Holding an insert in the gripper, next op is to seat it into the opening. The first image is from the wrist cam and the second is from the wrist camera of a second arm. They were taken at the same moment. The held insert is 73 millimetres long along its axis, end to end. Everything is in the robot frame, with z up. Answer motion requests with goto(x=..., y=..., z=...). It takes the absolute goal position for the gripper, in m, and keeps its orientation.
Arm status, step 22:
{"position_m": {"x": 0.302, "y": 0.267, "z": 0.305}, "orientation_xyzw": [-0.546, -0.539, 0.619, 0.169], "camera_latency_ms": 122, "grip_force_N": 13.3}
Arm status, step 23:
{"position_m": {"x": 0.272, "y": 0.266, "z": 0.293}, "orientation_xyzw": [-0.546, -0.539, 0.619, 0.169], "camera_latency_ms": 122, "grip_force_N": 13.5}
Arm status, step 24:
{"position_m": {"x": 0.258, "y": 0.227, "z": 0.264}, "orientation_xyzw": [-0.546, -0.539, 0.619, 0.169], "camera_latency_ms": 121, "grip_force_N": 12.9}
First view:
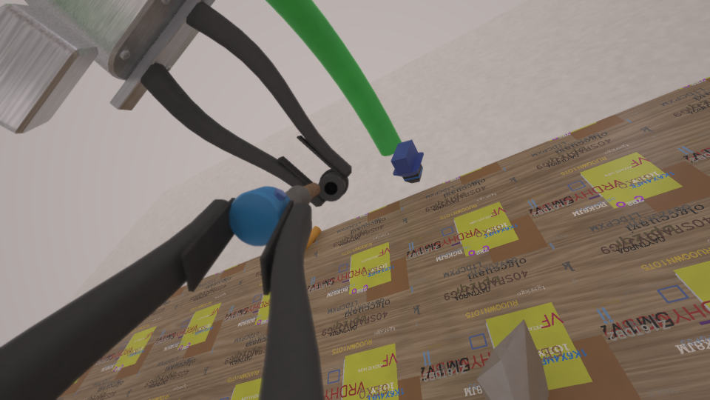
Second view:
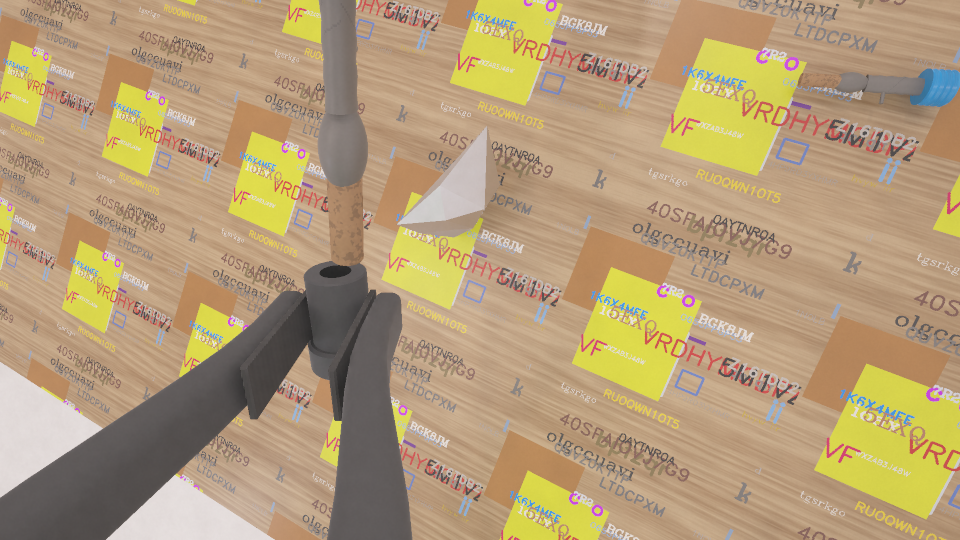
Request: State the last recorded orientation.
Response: [-0.546, -0.539, 0.619, 0.169]
